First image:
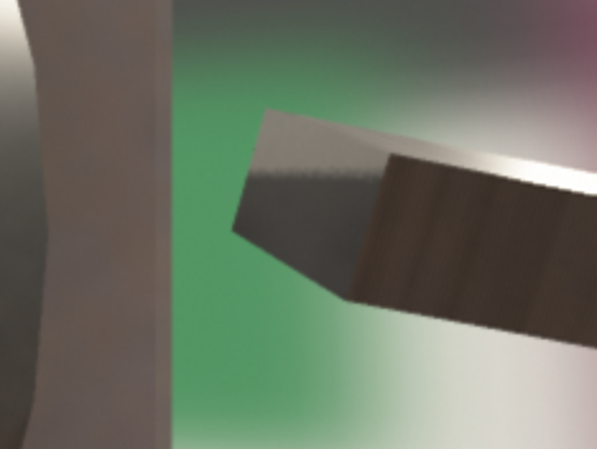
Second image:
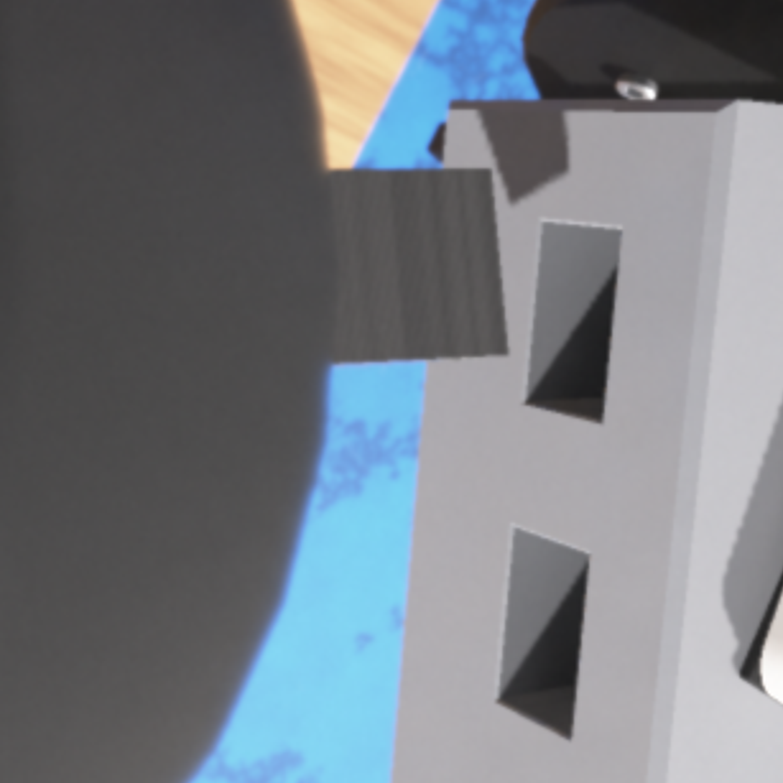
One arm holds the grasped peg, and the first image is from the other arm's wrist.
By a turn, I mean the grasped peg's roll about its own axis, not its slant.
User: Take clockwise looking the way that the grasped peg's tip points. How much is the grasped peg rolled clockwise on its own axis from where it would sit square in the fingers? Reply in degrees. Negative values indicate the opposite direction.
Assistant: -6.4
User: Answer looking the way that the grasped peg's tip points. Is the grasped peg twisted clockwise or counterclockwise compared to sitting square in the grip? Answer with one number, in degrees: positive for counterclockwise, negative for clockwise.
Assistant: 6.4
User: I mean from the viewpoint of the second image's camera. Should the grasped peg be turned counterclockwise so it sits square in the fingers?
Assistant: no
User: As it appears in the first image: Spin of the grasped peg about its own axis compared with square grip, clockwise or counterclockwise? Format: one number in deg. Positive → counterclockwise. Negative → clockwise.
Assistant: -6.4
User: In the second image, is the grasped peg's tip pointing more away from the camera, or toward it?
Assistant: away
